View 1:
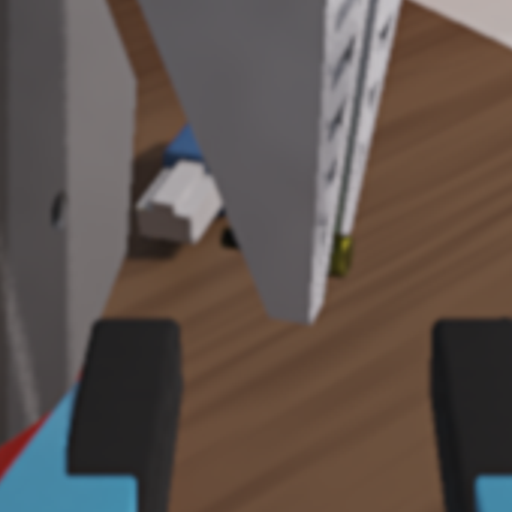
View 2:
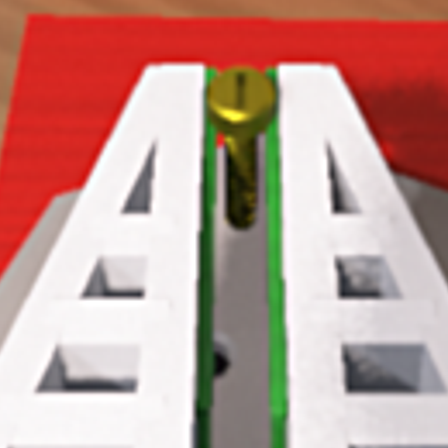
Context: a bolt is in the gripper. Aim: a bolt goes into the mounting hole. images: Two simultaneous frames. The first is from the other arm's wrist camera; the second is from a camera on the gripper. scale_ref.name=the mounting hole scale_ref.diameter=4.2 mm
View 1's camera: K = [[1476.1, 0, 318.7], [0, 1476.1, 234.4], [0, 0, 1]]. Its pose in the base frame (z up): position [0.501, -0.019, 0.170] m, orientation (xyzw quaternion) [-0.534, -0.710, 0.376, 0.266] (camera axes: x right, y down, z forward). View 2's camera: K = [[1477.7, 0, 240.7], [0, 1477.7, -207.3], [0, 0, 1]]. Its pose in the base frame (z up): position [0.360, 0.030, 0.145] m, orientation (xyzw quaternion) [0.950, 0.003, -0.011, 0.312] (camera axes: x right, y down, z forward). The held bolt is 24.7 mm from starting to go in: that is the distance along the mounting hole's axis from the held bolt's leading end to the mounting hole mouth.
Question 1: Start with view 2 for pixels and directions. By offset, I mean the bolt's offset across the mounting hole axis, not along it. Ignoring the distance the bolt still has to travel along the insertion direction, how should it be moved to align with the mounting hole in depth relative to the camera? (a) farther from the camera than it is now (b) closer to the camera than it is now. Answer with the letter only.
a

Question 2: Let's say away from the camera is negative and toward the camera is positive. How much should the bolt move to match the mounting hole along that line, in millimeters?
-2 mm
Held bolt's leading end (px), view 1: (223, 237)
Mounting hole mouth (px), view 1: (60, 211)
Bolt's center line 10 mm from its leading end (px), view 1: (298, 248)
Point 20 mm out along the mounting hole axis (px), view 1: (199, 233)
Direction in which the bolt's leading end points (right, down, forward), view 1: [-0.96, -0.15, 0.25]
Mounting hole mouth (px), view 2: (210, 355)
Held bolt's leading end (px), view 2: (240, 218)
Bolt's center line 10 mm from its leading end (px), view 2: (241, 143)
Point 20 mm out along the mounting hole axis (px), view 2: (207, 229)
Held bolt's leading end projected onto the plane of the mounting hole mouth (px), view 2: (240, 377)
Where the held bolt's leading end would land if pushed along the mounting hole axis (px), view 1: (48, 209)

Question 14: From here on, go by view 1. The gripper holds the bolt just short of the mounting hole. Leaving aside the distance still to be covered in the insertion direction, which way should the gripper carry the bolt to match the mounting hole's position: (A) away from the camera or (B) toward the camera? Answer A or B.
A

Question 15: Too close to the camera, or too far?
Too close.
